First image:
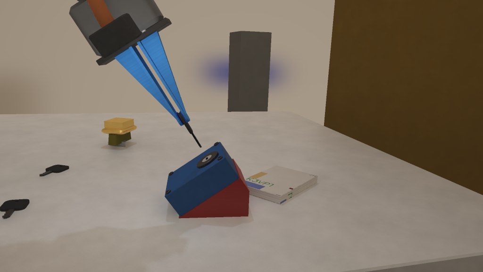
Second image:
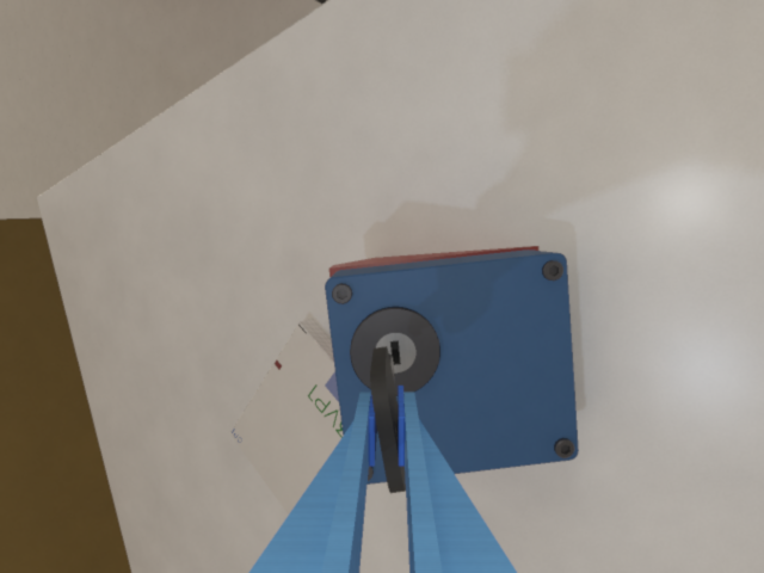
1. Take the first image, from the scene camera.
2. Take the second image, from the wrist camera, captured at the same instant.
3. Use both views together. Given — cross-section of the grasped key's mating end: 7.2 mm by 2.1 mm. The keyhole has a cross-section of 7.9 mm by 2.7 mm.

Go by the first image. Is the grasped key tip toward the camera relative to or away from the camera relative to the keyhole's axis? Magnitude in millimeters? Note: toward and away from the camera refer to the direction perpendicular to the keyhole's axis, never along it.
toward, 1.6 mm
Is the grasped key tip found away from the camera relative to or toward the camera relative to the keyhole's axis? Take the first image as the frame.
toward
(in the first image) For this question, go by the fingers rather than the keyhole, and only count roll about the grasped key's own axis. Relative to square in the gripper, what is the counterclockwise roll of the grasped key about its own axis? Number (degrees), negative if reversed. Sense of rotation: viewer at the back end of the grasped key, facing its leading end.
9
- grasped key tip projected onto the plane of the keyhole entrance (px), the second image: (388, 349)
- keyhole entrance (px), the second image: (395, 352)
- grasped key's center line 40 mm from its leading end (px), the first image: (182, 117)
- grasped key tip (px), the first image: (201, 147)
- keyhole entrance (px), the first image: (206, 158)
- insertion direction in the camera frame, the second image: [-0.04, -0.11, 0.99]
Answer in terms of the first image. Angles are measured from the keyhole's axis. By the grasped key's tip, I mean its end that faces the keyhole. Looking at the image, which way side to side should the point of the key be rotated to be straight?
Right
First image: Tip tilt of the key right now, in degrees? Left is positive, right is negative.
+3°
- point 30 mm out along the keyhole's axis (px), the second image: (400, 382)
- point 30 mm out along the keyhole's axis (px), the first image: (192, 137)
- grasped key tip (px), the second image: (389, 362)
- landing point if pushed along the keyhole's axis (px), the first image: (208, 157)
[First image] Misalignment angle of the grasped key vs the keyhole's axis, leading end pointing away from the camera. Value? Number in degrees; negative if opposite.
-3
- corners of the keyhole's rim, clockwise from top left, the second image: (390, 341), (398, 340), (400, 364), (392, 365)
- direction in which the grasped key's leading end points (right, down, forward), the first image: [0.50, 0.84, 0.21]
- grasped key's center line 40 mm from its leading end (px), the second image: (388, 430)
